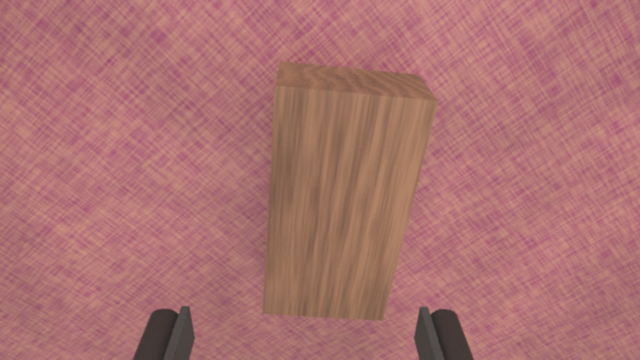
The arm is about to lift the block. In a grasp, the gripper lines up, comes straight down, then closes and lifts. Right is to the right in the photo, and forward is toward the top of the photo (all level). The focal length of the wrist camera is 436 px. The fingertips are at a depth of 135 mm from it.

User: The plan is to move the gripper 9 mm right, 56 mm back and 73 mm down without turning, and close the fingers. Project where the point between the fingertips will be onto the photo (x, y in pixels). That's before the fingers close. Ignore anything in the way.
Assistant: (325, 286)

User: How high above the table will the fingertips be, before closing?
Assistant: 18 mm

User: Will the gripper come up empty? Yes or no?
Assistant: No
